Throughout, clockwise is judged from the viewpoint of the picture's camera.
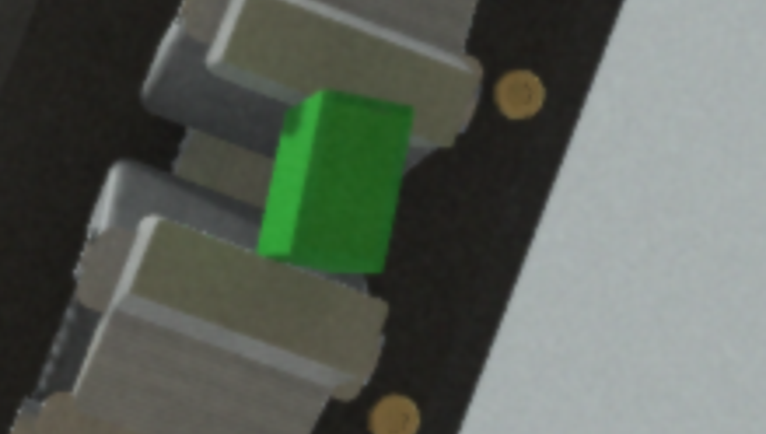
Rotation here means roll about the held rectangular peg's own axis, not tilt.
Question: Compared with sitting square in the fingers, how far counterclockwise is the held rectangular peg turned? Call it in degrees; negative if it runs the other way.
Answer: +9
